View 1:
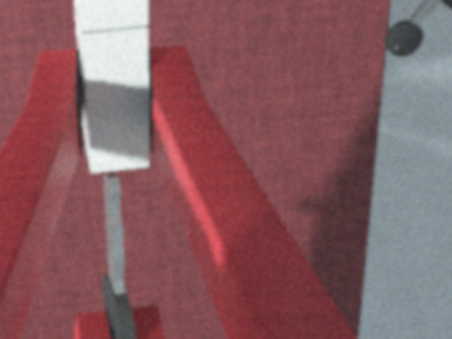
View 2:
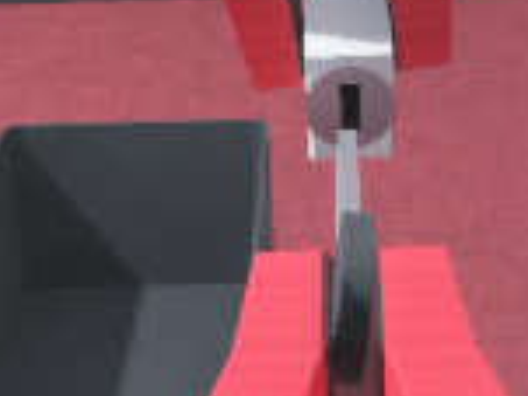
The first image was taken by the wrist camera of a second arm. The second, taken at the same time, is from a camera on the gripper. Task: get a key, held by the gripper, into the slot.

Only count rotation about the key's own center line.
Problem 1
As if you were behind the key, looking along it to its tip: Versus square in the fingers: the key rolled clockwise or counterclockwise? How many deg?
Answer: Clockwise, 7°
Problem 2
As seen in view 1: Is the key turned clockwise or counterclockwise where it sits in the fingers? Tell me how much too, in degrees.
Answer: Counterclockwise, 7°
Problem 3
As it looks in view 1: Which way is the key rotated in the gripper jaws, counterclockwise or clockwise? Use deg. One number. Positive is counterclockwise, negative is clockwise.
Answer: 7
